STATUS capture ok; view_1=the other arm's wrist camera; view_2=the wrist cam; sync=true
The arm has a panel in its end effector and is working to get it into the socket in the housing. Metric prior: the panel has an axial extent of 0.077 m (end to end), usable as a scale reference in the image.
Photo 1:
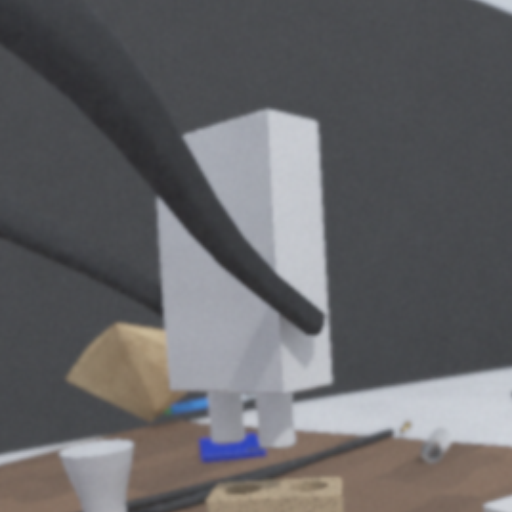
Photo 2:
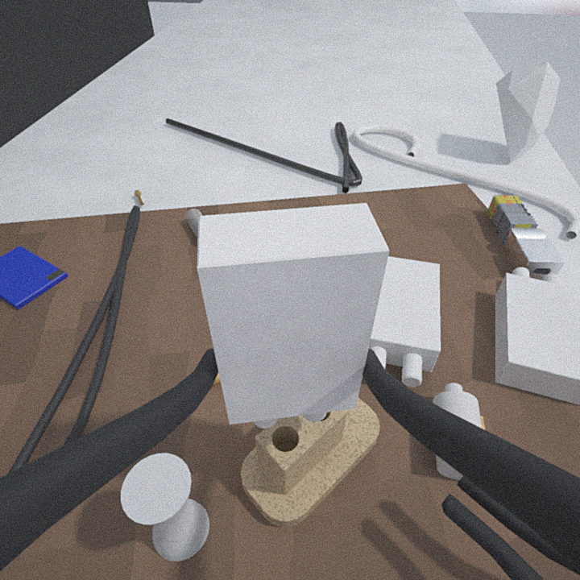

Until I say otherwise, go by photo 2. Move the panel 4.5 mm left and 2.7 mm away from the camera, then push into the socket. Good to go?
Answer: Not yet. That move goes the wrong way. Twist the panel 35 degrees counterclockwise, as seen from its tail end. Shift the panel 4.5 mm right and 2.7 mm away from the camera. Then guide it straight in.
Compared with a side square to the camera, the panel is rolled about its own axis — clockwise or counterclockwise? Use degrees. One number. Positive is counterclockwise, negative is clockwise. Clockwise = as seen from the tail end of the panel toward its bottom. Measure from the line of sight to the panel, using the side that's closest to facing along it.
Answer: 8
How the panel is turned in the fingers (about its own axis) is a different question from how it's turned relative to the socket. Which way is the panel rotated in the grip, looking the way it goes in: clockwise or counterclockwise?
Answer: counterclockwise
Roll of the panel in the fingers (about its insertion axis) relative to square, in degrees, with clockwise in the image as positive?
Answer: -8°
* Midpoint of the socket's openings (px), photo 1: [275, 487]
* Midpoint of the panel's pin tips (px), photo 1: [252, 443]
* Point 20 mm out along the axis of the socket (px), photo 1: [269, 408]
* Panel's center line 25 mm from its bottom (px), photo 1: [244, 342]
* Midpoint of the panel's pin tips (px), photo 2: [289, 414]
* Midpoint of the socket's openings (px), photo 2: [302, 423]
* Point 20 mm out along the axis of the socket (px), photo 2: [303, 394]
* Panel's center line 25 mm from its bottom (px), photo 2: [289, 372]
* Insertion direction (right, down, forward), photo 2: [0.00, 0.71, 0.70]
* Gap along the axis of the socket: 11.5 mm
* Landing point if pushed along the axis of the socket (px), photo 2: [289, 430]
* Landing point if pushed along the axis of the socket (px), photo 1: [256, 487]
